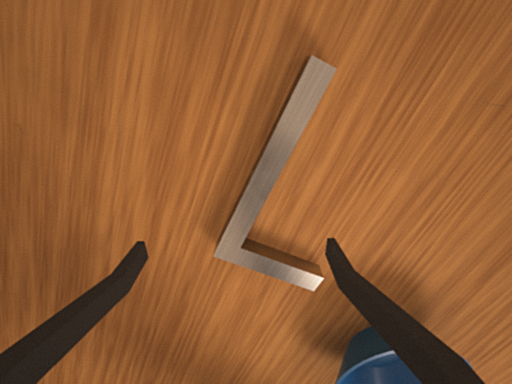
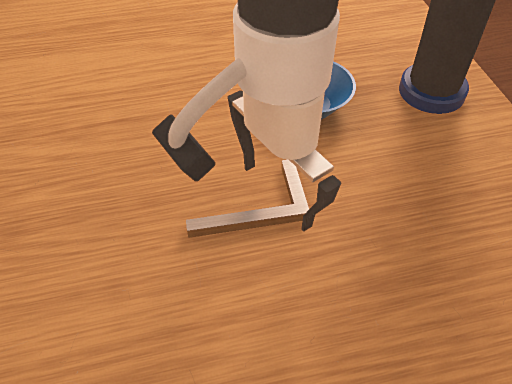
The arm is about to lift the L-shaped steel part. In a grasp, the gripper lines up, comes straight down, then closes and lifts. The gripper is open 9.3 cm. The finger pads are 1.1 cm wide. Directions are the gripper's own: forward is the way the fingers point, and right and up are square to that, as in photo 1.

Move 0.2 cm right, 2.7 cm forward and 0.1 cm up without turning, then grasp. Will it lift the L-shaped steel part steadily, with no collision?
No.
